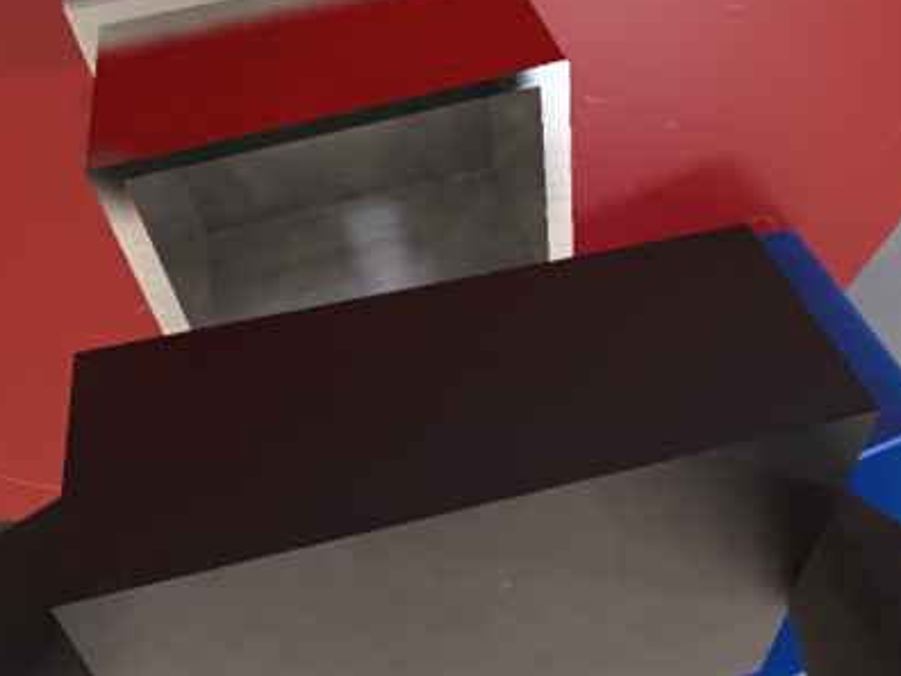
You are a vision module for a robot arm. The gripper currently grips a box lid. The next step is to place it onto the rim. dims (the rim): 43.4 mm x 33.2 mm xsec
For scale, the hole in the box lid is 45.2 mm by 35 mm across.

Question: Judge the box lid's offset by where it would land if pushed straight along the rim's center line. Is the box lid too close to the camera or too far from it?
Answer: Too far

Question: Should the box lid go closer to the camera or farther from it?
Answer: Closer

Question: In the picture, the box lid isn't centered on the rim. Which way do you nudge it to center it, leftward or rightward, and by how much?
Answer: Leftward, 2.3 mm

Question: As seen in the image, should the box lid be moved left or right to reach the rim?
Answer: Left

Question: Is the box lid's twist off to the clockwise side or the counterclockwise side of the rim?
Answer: clockwise
